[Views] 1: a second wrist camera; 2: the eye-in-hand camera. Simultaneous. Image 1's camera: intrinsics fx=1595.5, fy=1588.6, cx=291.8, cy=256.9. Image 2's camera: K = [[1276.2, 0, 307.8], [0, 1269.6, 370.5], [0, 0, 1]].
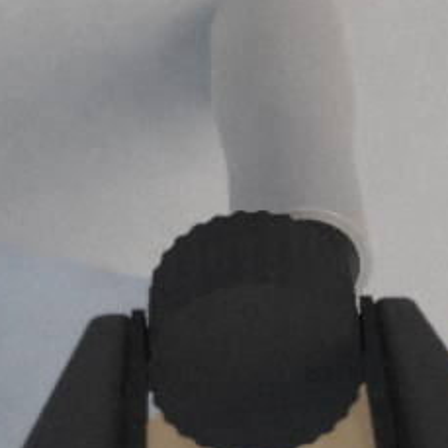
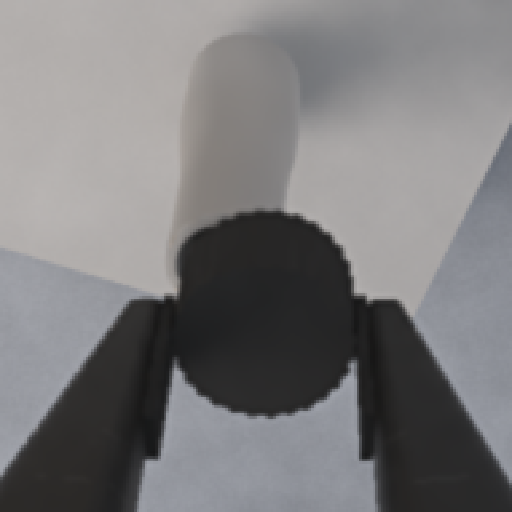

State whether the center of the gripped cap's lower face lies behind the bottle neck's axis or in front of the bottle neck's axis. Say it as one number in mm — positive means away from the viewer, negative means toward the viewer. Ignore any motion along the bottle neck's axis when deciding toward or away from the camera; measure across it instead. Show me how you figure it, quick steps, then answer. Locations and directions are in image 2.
Image 2: leading end at [267, 285], bottle neck at [224, 267]
Image 1: leading end at [251, 297], bottle neck at [302, 268]
Let g be the gap along the axis, d the offset away from image 2's camera, and s the offset to the right in image 2
s ≈ 5.4 mm
In image 2 it looks 1.6 mm out along the axis: 0.52 g + 0.86 d - 0.03 s = 1.6
In image 1 it looks 2.4 mm out along the axis: 0.56 g - 0.82 d - 0.13 s = 2.4
Solving: g = 4.5 mm, d = -0.7 mm
Answer: -0.7
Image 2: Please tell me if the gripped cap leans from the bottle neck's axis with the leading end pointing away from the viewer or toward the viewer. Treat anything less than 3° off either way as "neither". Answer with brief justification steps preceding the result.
If it were straight, the gripped cap would be seen about 32° from end-on
It's seen about 32° from end-on
Its back end leans 32 - 32 = 0°
Answer: neither
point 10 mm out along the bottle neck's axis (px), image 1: [308, 323]
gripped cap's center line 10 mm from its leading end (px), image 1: [255, 355]
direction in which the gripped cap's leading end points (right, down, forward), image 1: [-0.05, -0.55, 0.83]
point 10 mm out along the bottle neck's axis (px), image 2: [219, 310]
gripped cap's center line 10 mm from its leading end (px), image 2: [264, 330]
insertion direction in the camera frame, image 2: [0.00, -0.58, 0.81]
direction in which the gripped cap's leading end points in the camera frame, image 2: [0.00, -0.58, 0.81]
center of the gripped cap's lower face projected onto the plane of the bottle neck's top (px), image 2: [268, 266]
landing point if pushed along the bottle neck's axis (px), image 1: [250, 272]
